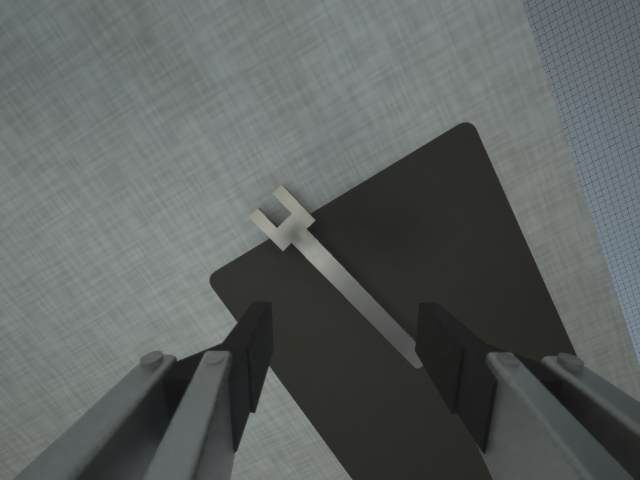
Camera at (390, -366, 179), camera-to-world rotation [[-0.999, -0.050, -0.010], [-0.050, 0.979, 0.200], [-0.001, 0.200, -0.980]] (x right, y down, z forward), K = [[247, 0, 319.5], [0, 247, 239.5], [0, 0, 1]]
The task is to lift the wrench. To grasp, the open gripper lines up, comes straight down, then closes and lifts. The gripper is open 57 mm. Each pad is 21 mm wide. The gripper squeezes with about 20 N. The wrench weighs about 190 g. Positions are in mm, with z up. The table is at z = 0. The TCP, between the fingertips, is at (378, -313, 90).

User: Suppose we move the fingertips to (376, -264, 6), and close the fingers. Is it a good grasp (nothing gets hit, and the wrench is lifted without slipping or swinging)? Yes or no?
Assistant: No
